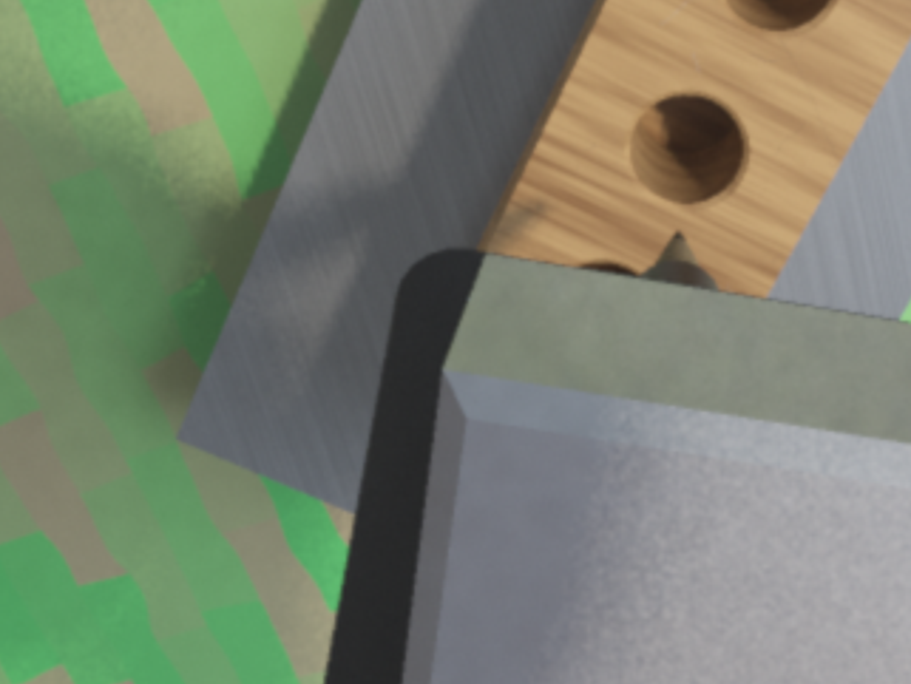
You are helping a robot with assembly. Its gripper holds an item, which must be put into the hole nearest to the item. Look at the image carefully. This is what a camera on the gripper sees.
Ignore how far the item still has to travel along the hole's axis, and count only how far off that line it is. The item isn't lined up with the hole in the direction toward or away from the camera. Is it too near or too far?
Too near
